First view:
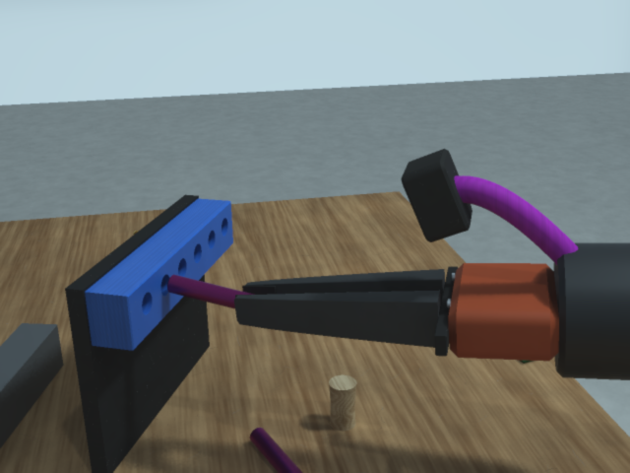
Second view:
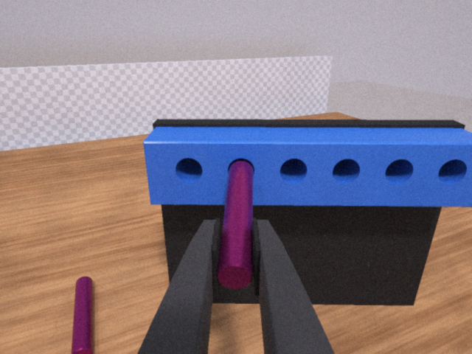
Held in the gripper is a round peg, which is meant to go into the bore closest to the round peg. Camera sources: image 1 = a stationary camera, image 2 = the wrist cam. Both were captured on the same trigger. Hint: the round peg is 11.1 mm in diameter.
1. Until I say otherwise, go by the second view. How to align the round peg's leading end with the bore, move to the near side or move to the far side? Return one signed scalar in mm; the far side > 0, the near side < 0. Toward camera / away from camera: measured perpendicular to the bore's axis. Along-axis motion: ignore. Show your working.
The second view: tip at x=241, y=170, bore at x=241, y=170
The first view: tip at x=171, y=283, bore at x=165, y=285
Let g be the gap along the axis, d the offset away from the second view's camera, and s the offset to the right in the second view
s ≈ 0.1 mm
In the second view it looks 0.0 mm out along the axis: 0.39 g + 0.92 d = 0.0
In the first view it looks 3.1 mm out along the axis: 0.91 g + 0.19 d + 0.37 s = 3.1
Solving: g = 3.7 mm, d = -1.6 mm
=> 1.6

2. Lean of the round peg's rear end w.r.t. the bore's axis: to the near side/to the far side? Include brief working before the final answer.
If it were straight, the round peg would be seen about 23° from end-on
It's seen about 31° from end-on
Its rear end leans 31 - 23 = 8° to the far side, so its tip points to the near side
=> Far side

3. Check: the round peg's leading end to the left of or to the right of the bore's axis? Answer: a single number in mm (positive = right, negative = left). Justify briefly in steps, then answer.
Tip at x=241, y=170, bore at x=241, y=170
Gap along the axis ≈ 3.6 mm
Pushed straight in, it lands at x=241, y=167
Its miss has a component of 0.2 px right
Scale that way ≈ 2.09 px/mm
Offset = 0.2 / 2.09 = 0.1 mm
=> 0.1
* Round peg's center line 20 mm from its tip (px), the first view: x=201, y=291
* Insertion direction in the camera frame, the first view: [-0.97, -0.08, 0.24]
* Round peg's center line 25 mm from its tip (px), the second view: x=239, y=202
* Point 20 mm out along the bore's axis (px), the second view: x=240, y=189
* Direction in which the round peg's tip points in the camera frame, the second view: [0.05, -0.53, 0.85]
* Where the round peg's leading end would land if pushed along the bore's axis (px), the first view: x=165, y=282
